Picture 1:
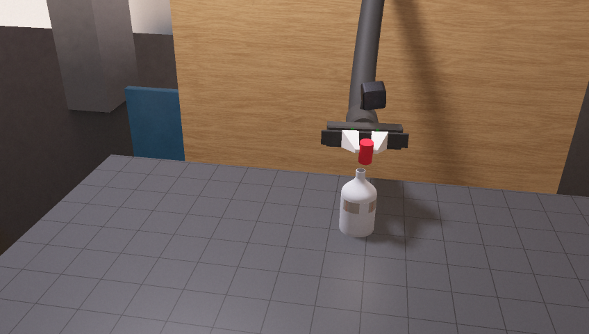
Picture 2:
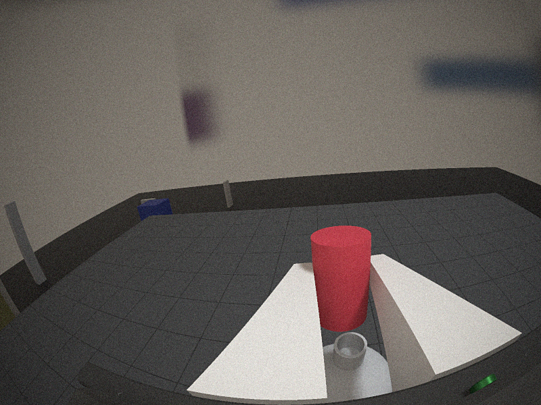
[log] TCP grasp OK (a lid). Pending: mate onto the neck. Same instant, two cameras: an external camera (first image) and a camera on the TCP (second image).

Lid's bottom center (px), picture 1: (365, 161)
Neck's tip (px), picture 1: (360, 170)
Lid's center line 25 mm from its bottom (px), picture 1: (366, 145)
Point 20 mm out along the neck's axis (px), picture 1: (361, 156)
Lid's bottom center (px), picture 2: (340, 315)
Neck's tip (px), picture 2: (350, 344)
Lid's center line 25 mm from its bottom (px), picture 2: (341, 248)
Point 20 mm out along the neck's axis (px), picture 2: (355, 308)
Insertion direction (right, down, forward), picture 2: [0.13, 0.94, 0.32]
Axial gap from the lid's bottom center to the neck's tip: 14.7 mm
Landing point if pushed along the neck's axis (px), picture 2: (338, 340)
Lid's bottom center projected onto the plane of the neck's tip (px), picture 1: (364, 171)
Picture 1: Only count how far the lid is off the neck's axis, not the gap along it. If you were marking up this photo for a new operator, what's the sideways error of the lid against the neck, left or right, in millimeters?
Right, 4.4 mm
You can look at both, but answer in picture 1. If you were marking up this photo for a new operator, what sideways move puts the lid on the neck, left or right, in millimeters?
Left, 4.4 mm
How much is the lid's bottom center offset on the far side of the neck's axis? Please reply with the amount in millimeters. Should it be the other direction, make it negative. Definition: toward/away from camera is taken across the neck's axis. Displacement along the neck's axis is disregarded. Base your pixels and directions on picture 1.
-2.3
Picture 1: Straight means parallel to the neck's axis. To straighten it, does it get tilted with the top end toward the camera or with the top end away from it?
Top away
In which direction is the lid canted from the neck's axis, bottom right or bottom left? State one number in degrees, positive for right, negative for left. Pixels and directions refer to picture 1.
-0.7
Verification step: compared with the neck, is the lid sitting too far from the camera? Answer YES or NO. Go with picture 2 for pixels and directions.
YES
